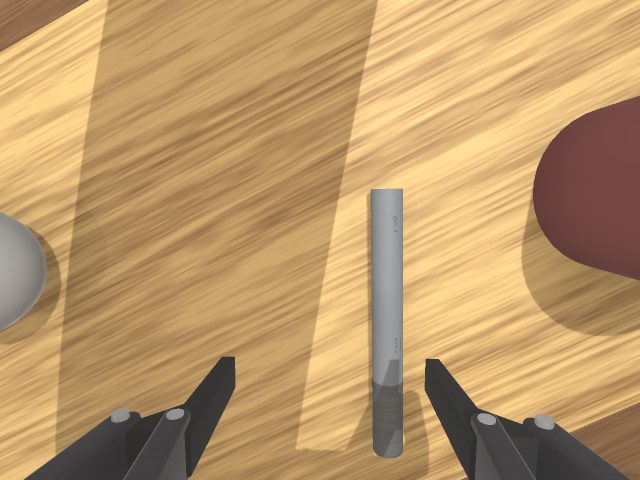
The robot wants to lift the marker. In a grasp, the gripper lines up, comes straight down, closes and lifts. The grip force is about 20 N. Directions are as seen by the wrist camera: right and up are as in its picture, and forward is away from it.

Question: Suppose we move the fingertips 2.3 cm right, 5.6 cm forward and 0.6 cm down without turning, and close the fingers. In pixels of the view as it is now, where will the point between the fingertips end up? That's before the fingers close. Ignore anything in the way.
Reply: (370, 347)

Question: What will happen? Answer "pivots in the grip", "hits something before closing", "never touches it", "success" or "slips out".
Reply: success

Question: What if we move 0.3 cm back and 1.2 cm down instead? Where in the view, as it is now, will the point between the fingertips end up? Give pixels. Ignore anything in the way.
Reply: (329, 408)

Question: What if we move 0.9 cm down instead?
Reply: (329, 397)

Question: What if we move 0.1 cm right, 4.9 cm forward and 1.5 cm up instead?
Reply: (329, 311)

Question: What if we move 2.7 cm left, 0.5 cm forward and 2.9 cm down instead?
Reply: (260, 441)
